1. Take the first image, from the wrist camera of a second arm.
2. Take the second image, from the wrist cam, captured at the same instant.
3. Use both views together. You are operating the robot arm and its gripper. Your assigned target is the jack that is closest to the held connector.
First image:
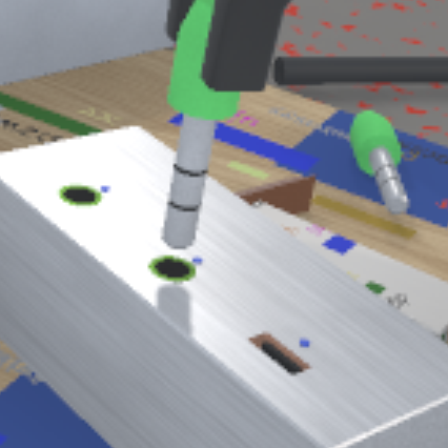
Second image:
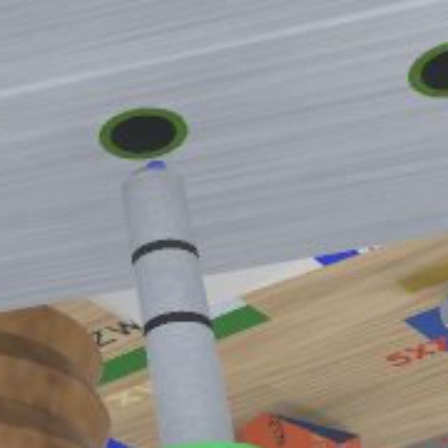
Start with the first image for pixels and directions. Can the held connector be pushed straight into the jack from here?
Yes. It's lined up and straight, so push it straight in.
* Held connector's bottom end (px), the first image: (177, 243)
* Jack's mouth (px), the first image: (172, 268)
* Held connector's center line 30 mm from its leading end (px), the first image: (202, 104)
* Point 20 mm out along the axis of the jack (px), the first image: (189, 178)
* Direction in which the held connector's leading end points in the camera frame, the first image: [-0.19, 0.92, 0.34]
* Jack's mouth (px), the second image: (143, 134)
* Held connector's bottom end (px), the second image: (151, 178)
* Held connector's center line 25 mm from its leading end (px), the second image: (193, 416)
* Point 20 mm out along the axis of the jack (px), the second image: (173, 307)
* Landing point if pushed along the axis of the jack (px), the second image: (143, 134)
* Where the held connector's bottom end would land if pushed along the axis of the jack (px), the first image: (172, 268)
